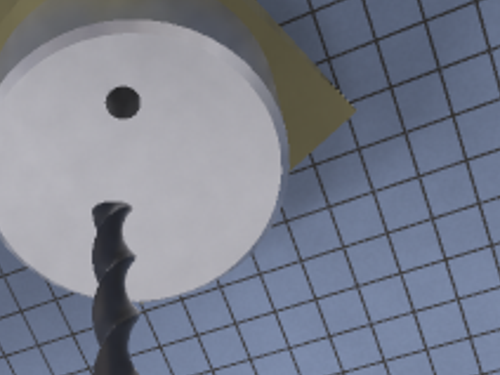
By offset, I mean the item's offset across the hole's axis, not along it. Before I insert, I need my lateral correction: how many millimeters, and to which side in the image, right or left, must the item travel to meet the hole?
1 mm, right
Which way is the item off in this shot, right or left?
It's off to the left.
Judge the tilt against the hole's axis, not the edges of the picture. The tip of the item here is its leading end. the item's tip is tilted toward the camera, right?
no
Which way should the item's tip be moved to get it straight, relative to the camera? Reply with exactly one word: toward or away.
toward
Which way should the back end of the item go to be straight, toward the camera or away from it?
Away from the camera, by 6°.
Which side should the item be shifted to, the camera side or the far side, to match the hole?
The far side, 4 mm.
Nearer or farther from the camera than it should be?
nearer
